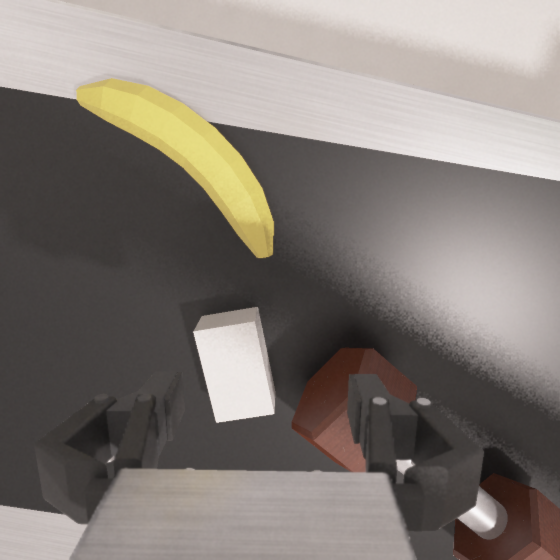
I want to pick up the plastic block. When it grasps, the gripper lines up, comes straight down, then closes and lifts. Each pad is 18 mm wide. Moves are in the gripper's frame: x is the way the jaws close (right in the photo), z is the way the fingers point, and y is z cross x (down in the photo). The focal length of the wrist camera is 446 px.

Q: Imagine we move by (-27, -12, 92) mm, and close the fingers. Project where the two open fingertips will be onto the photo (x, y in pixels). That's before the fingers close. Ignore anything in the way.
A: (173, 295) and (284, 296)

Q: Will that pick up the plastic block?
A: No.

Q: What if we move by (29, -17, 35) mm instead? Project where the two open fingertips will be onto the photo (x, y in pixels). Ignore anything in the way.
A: (260, 321) and (402, 323)

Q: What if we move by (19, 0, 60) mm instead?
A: (245, 334) and (369, 336)
